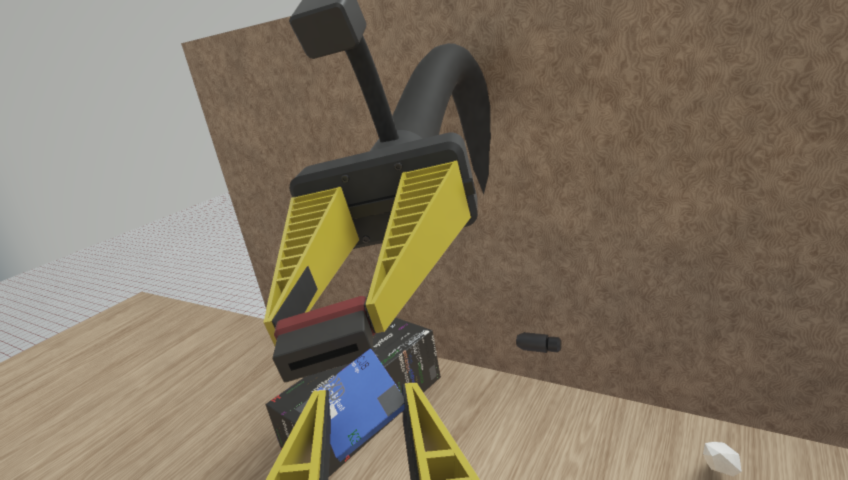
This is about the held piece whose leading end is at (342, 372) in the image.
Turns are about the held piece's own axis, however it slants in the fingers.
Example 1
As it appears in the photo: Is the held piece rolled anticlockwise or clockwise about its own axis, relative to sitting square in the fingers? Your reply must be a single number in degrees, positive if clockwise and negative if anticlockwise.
-29.8
